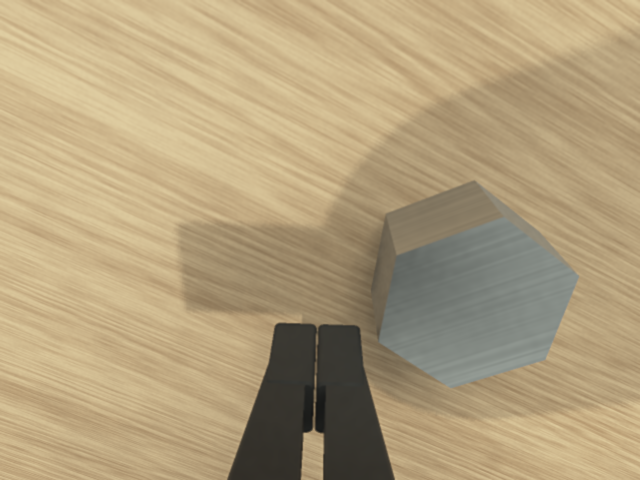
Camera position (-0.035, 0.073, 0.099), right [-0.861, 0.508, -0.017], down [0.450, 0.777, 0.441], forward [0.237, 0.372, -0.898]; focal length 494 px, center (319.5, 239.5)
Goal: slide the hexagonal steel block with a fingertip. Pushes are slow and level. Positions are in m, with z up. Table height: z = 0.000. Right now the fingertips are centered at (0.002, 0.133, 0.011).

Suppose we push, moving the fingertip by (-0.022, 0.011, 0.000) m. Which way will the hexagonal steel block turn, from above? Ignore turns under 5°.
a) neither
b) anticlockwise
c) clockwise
b

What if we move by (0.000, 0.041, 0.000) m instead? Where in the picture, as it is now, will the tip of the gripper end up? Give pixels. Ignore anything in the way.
(399, 459)

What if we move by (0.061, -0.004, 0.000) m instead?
(97, 431)

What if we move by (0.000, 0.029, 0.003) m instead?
(377, 438)
